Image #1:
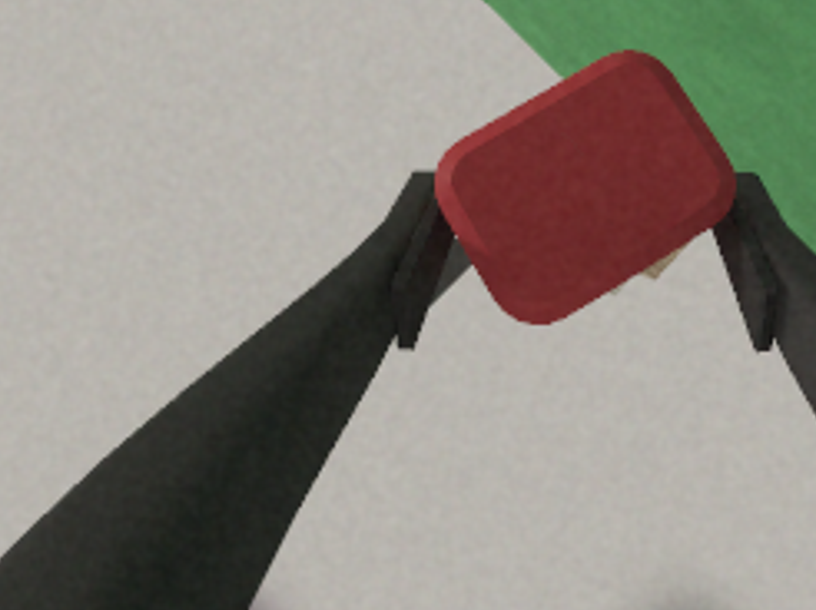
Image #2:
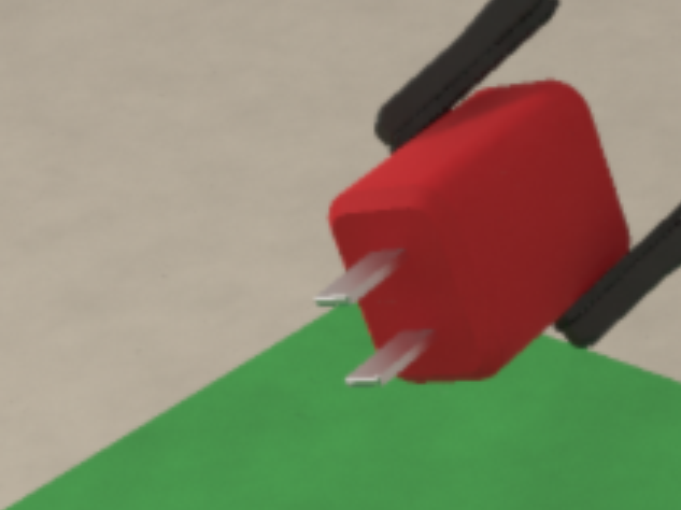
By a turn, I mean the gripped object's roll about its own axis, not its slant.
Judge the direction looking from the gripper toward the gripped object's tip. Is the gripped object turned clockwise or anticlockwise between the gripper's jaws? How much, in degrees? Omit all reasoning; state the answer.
anticlockwise, 32 deg

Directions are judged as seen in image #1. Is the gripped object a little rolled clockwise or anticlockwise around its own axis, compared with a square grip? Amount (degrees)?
anticlockwise, 32 deg

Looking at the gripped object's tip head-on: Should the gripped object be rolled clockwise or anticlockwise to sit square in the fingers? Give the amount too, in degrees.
anticlockwise, 32 deg

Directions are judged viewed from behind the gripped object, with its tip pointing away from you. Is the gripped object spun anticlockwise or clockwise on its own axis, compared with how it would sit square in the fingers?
anticlockwise
